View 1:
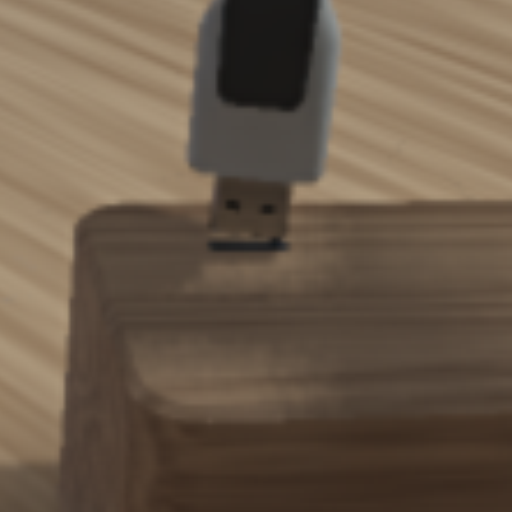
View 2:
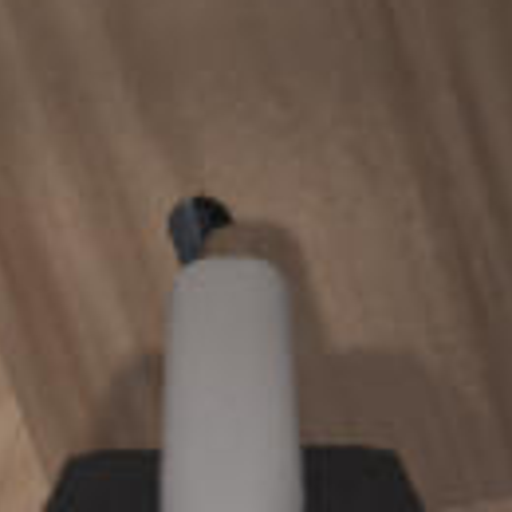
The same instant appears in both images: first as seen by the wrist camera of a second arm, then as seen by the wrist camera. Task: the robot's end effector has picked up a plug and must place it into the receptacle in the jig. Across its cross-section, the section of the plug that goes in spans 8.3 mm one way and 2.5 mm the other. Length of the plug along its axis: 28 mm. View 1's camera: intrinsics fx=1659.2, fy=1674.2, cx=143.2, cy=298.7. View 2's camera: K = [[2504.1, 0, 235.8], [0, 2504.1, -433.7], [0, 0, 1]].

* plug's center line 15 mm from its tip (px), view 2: (232, 498)
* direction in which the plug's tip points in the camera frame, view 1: [-0.08, 0.89, 0.46]
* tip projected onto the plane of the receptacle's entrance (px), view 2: (228, 278)
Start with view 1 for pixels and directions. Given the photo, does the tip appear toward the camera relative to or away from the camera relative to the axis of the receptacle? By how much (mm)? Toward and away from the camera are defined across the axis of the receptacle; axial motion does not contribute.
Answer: toward, 1 mm
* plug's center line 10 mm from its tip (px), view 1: (257, 142)
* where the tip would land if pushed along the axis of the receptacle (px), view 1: (245, 247)
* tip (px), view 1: (247, 231)
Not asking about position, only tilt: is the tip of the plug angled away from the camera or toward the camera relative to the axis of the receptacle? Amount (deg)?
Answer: 0°
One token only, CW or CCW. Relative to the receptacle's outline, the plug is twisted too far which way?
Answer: CW
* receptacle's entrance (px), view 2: (217, 274)
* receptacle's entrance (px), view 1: (248, 245)
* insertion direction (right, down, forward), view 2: [-0.01, -0.29, 0.96]
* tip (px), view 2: (229, 299)
